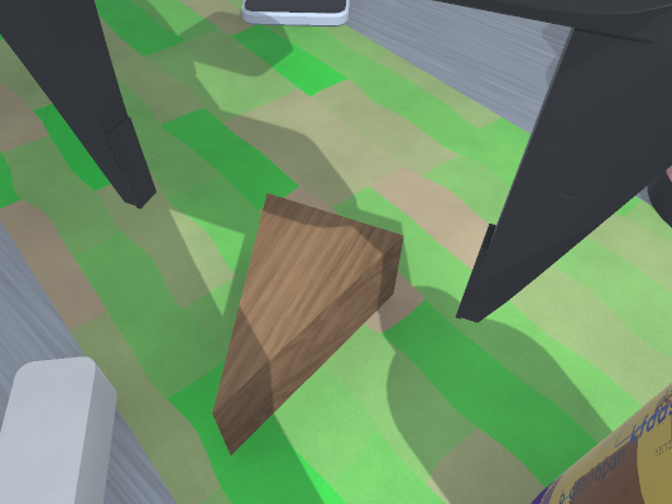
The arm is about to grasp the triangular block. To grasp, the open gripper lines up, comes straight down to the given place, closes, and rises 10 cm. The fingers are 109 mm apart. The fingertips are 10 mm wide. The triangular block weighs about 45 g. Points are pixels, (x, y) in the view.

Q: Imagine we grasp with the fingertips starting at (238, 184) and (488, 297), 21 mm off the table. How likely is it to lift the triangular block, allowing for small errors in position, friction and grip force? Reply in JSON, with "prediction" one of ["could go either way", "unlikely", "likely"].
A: {"prediction": "could go either way"}
